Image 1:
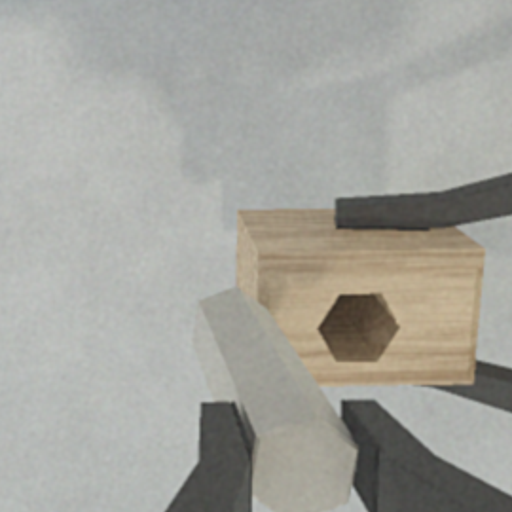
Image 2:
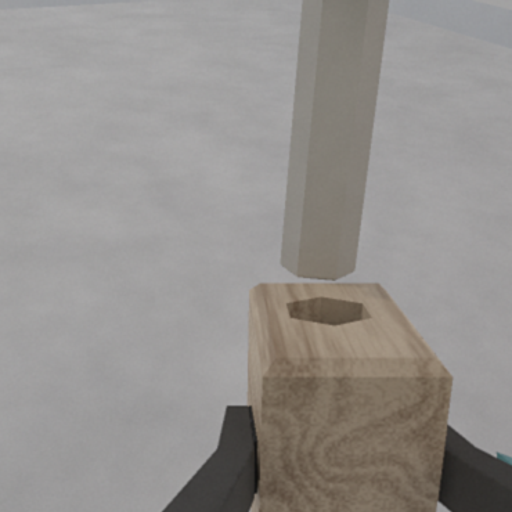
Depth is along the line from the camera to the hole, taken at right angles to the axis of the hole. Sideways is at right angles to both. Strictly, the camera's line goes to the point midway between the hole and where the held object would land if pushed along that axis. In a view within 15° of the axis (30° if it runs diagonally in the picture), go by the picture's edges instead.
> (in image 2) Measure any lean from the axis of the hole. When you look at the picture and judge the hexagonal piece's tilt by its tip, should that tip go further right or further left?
The tip should go further right.
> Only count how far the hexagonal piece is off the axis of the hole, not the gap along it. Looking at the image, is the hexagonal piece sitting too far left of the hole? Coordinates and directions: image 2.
Yes
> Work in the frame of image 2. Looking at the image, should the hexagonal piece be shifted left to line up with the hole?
No
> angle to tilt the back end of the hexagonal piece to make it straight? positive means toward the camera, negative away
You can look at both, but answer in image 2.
-2°
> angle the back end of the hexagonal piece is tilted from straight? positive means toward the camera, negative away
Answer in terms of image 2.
+2°
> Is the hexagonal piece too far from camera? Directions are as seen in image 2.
Yes
